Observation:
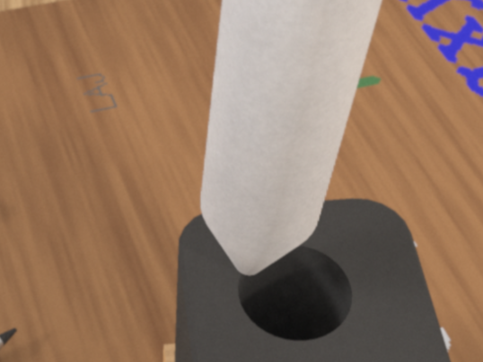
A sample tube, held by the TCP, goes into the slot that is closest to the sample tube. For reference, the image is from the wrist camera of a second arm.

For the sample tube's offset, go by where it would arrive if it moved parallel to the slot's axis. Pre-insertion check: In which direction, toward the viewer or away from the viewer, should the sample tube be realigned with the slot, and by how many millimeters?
Toward the viewer, 1.1 mm
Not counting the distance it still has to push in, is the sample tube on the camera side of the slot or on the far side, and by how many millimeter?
On the far side, 1.1 mm.
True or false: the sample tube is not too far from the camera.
False
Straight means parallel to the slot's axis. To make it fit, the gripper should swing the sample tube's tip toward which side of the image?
Right
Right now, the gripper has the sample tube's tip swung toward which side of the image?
Left
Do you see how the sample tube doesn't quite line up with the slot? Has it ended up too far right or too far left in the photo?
It's ended up too far left.
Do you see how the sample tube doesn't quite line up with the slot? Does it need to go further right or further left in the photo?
It needs to go further right.
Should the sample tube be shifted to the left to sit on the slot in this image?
No
